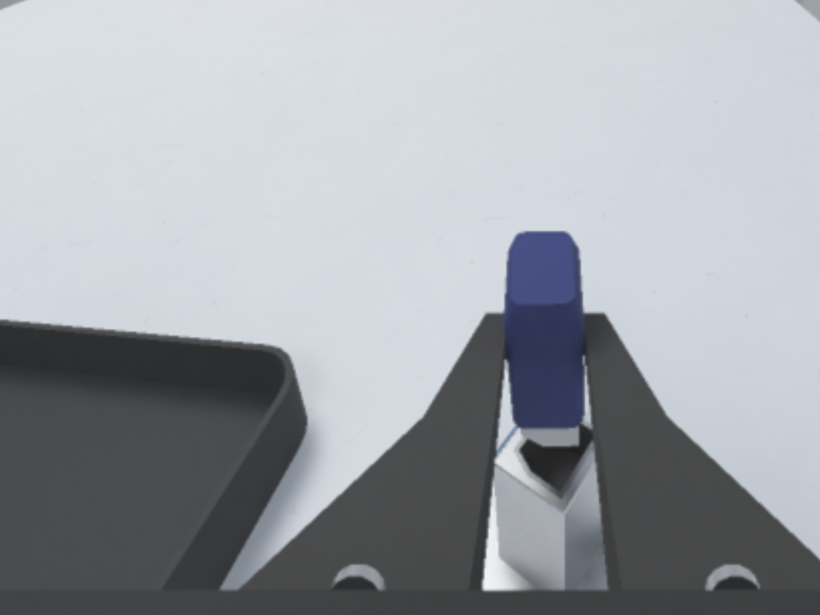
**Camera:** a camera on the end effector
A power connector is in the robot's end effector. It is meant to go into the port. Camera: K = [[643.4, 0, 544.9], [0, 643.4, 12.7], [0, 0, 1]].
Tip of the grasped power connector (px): (549, 410)
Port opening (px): (555, 445)
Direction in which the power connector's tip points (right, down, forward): [0.03, 0.88, 0.48]
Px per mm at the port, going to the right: 4.0
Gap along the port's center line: 11.5 mm
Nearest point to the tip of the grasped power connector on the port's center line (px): (554, 413)
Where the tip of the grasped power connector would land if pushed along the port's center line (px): (550, 442)

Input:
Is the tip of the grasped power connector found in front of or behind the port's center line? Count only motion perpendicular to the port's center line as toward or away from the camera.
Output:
Behind

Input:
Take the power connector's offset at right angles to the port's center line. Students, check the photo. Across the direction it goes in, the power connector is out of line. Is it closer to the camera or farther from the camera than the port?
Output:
Farther

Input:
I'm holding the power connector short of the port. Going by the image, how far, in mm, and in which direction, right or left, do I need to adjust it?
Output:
1.3 mm, right

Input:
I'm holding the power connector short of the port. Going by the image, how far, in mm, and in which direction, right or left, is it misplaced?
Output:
1.3 mm, left

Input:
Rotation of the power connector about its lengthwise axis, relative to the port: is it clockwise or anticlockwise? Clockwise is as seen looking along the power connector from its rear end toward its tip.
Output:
Anticlockwise

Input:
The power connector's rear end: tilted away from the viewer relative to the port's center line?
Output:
No

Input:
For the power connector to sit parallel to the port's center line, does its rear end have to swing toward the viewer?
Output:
No
